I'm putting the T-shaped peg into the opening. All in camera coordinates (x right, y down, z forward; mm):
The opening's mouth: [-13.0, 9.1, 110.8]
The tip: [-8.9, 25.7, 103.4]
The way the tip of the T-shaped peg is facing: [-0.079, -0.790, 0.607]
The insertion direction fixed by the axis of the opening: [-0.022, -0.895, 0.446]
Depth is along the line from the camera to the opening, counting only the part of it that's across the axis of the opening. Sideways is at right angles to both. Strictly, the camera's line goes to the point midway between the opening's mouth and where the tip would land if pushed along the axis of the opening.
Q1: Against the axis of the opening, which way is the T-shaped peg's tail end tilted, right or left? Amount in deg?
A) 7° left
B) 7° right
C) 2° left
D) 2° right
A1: D
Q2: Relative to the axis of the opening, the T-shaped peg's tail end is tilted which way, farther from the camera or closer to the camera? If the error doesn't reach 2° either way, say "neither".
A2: Closer
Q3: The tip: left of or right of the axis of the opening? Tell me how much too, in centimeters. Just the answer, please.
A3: Right, 0.37 cm
